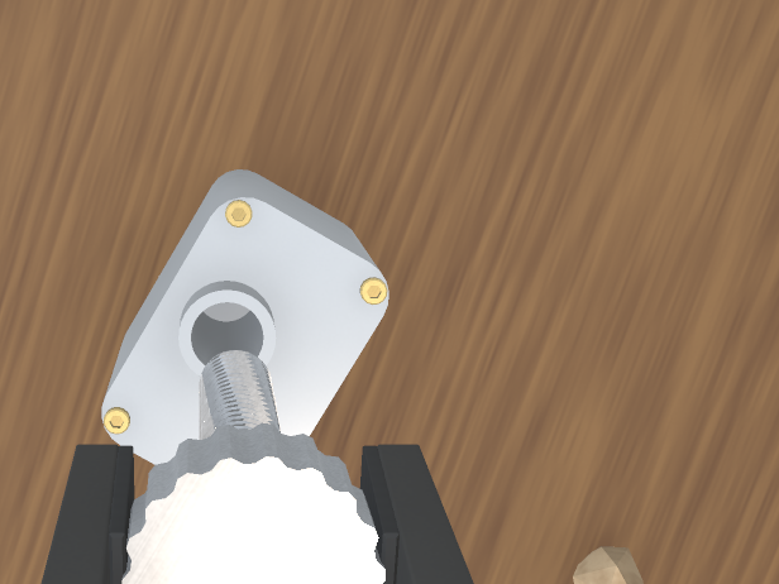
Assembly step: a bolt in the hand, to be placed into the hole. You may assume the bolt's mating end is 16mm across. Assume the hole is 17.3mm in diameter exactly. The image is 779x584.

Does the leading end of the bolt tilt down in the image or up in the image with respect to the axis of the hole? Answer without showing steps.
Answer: Up

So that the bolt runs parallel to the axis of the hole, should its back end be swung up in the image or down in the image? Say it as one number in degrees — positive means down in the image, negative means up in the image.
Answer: -2

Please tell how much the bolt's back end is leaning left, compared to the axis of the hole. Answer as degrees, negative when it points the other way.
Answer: -1

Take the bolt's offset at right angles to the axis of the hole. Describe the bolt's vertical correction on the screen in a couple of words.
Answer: Move it up

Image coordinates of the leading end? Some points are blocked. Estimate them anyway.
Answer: [235, 383]

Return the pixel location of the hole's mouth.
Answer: [227, 337]

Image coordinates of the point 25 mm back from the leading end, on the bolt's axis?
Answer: [239, 424]

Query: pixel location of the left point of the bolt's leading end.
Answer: [202, 383]

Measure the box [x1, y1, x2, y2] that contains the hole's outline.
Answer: [191, 302, 263, 372]

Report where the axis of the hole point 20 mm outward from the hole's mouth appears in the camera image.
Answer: [227, 360]

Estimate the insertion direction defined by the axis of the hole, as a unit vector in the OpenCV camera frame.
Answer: [0.02, -0.14, 0.99]

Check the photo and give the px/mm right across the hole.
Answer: 4.2

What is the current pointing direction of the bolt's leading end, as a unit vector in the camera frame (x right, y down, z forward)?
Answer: [0.00, -0.19, 0.98]

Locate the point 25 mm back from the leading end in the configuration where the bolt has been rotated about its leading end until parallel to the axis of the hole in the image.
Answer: [236, 419]

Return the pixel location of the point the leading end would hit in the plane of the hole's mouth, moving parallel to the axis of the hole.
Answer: [234, 353]
